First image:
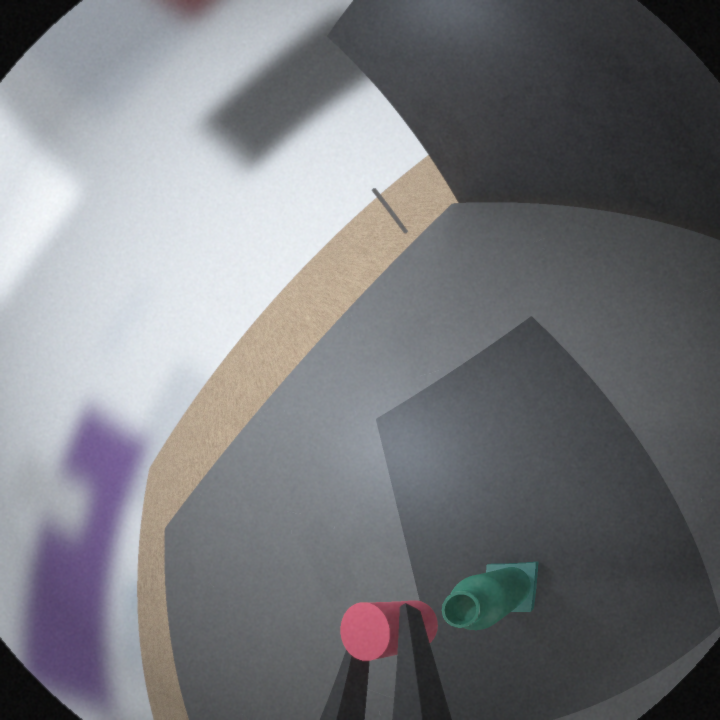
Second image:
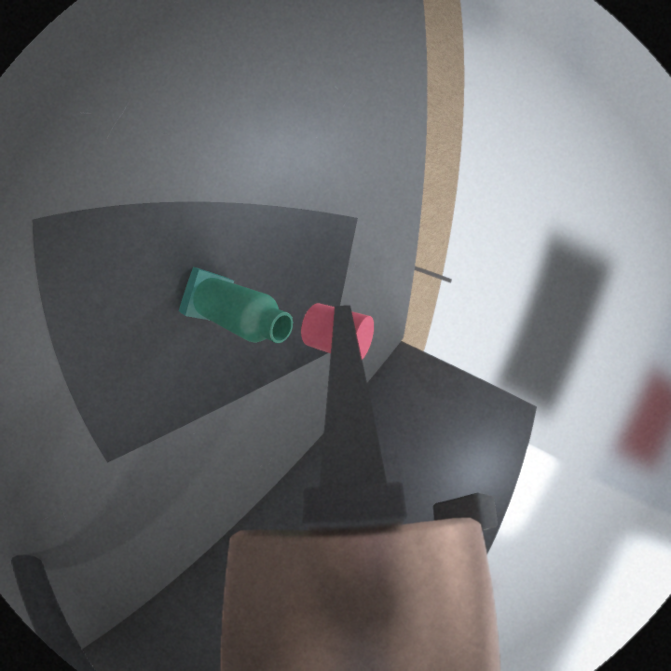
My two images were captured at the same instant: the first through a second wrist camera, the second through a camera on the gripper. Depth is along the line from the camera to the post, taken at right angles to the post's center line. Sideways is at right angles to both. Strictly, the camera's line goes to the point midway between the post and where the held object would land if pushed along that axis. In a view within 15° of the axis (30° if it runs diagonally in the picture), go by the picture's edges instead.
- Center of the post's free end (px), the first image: [460, 609]
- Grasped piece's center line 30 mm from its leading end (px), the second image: [360, 338]
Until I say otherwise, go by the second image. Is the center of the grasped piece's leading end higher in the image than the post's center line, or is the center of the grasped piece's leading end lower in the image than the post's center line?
Higher
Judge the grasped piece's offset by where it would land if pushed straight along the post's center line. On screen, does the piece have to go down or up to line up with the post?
Down
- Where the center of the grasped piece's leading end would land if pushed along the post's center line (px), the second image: [281, 312]
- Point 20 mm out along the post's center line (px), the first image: [441, 616]
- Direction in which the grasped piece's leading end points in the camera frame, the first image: [0.71, 0.54, 0.46]
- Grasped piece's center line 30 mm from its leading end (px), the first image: [366, 631]
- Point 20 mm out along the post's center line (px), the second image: [305, 337]
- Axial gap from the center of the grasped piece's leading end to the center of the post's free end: 27 mm
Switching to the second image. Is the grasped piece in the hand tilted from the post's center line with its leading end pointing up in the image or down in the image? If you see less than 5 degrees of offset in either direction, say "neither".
neither
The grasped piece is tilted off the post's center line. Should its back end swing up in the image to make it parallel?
No
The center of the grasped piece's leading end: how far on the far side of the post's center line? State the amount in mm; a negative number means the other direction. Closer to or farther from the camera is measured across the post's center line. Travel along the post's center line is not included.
-6
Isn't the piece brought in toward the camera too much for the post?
Yes
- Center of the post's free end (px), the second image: [282, 328]
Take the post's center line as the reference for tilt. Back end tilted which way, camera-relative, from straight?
Away from the camera.
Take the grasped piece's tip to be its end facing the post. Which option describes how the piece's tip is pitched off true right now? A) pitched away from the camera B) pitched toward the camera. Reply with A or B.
B
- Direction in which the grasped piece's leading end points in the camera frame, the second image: [-0.86, -0.26, 0.44]
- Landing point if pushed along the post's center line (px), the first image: [441, 616]
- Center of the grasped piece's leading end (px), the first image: [413, 624]
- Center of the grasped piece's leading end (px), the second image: [314, 324]
